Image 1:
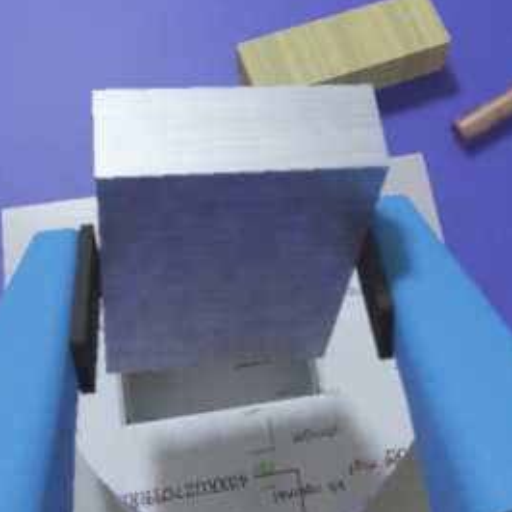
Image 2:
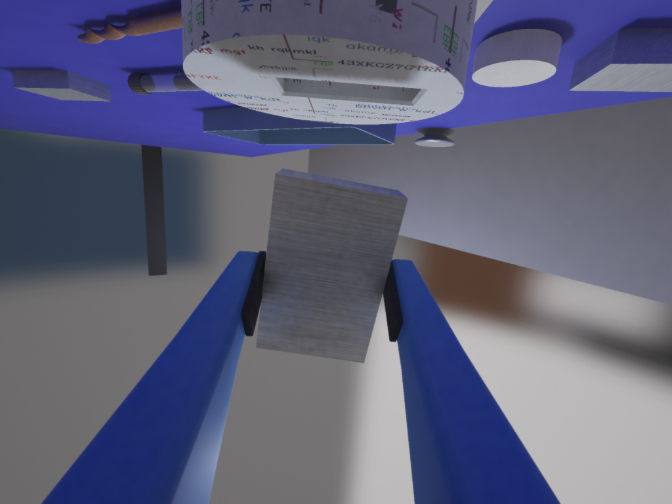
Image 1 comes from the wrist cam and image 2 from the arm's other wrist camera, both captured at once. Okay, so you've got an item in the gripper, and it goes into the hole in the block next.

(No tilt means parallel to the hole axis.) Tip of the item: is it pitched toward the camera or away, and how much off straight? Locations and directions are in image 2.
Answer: Toward, 8°
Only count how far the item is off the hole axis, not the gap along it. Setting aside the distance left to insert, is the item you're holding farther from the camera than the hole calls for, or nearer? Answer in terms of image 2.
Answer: Farther
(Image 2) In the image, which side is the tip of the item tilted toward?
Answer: Right
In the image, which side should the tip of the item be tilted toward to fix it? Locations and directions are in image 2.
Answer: Left
